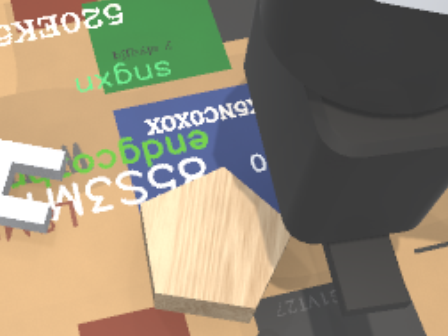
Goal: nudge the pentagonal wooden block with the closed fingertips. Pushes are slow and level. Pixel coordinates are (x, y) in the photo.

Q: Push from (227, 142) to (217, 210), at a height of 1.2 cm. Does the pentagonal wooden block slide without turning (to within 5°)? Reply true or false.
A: true
